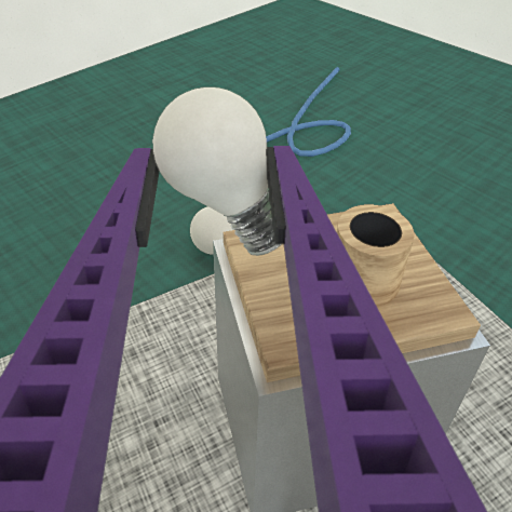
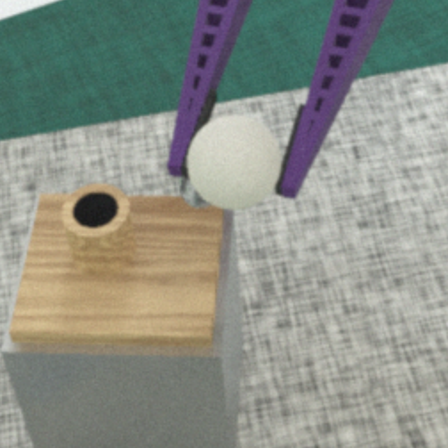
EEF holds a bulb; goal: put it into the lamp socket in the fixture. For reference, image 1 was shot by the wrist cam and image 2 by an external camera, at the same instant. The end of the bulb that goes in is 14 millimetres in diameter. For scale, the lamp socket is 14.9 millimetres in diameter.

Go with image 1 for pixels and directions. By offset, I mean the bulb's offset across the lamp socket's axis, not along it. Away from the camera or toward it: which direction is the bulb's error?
Toward the camera.
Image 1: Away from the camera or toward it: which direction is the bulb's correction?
Away from the camera.
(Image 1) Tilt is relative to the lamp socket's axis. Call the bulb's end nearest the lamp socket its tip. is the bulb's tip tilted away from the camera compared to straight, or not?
no
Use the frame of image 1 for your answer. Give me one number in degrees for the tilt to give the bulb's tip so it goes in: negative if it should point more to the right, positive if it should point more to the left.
+33°
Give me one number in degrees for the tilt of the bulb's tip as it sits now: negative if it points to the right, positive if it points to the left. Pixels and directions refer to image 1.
-33°
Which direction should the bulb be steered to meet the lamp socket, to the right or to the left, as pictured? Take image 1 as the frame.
It should be steered to the right.
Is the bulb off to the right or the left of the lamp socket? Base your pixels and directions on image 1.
It's off to the left.
